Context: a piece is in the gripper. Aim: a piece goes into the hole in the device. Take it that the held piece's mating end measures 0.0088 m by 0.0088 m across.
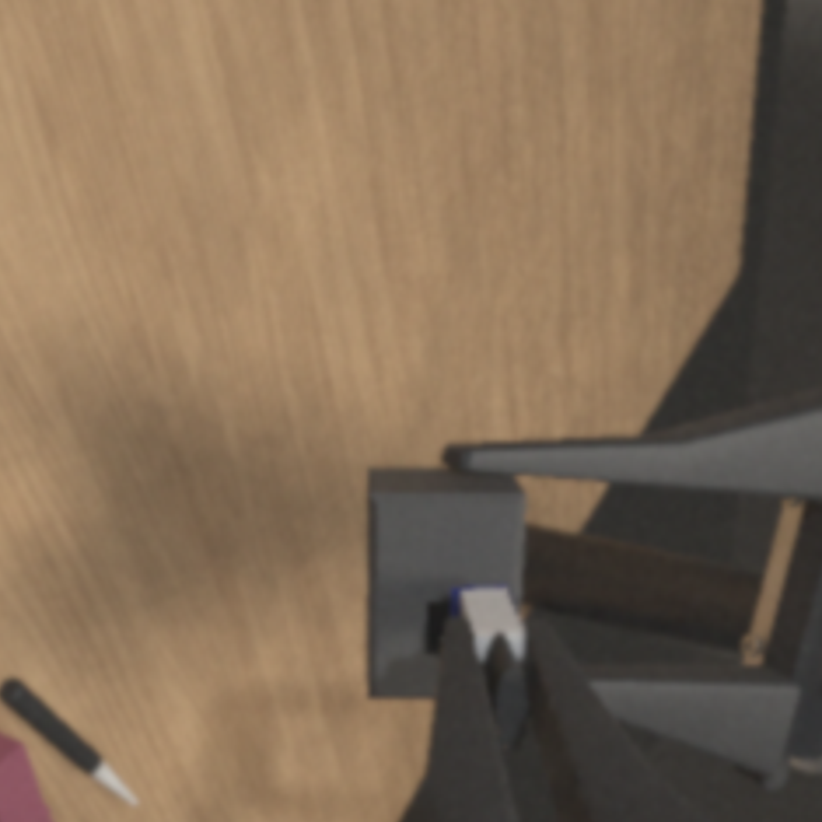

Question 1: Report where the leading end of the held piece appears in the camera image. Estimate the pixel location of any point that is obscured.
(477, 609)
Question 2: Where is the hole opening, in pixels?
(453, 628)
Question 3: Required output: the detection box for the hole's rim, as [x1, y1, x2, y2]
[424, 601, 483, 655]
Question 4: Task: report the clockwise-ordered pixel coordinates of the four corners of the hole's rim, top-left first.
(426, 601), (483, 601), (480, 655), (424, 654)
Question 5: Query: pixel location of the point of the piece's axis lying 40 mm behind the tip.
(509, 703)
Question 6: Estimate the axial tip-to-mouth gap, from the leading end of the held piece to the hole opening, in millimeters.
3 mm
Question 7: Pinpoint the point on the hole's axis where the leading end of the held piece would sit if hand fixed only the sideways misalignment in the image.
(455, 635)
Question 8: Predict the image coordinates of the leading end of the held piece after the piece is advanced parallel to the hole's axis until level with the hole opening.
(475, 602)
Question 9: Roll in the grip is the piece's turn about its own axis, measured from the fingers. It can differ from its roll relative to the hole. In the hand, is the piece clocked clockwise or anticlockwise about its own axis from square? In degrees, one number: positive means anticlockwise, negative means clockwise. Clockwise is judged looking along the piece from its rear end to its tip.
3
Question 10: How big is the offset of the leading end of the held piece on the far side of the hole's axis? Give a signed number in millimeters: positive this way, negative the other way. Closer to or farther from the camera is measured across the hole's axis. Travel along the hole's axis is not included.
-3
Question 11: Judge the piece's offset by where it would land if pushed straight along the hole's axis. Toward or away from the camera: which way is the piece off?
Toward the camera
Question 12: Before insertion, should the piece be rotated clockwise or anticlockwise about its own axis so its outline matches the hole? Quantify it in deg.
Clockwise, 3°
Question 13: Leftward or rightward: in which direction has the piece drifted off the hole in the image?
Rightward
